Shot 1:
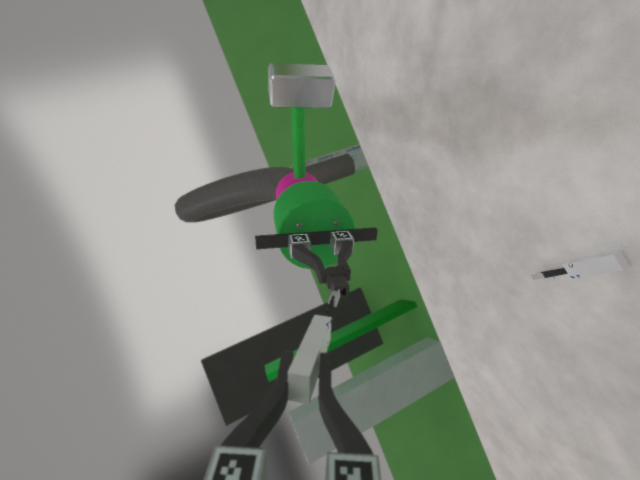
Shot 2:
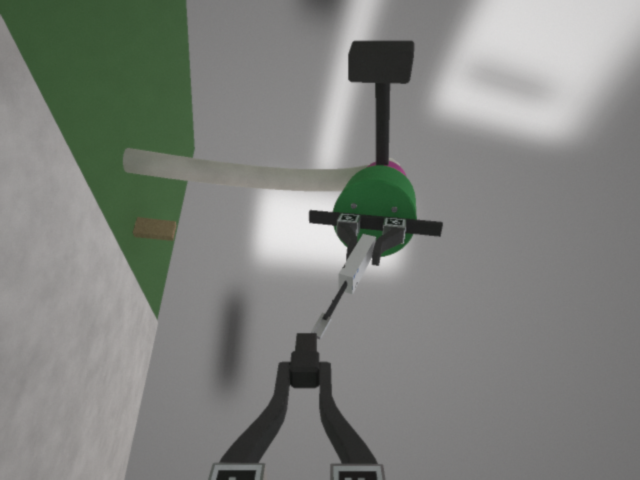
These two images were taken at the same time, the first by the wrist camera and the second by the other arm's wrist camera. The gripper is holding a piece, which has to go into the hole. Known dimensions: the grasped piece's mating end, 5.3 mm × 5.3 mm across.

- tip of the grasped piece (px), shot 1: [336, 292]
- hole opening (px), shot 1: [341, 292]
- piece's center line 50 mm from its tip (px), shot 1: [319, 335]
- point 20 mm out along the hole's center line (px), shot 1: [350, 311]
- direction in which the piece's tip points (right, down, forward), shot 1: [0.23, -0.29, 0.93]
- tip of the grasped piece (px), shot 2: [315, 336]
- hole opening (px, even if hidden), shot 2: [306, 340]
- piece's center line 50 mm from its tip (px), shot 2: [350, 276]
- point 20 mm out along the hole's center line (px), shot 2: [308, 314]
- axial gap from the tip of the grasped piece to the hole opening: 1 mm
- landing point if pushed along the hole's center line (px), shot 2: [315, 338]
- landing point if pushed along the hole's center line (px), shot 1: [335, 291]

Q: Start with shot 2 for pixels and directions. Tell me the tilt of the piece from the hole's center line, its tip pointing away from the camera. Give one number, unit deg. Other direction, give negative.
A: 12

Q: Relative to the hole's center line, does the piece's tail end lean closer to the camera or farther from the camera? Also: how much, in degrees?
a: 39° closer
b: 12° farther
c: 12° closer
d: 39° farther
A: c

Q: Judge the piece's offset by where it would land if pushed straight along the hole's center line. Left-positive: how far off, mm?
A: -4 mm

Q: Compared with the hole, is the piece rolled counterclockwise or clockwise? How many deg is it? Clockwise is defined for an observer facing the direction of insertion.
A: Unclear from this view: somewhere between 19° clockwise and 11° counterclockwise. I'd look again from closer, or from another side.

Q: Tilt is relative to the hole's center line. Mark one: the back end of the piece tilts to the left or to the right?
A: right

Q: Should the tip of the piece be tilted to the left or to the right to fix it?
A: The tip should be tilted to the right.

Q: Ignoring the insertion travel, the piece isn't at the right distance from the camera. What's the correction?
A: Move it farther from the camera.

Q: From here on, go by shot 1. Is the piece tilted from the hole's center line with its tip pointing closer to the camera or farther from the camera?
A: farther

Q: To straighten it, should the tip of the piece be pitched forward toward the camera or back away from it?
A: The tip should be pitched forward toward the camera.
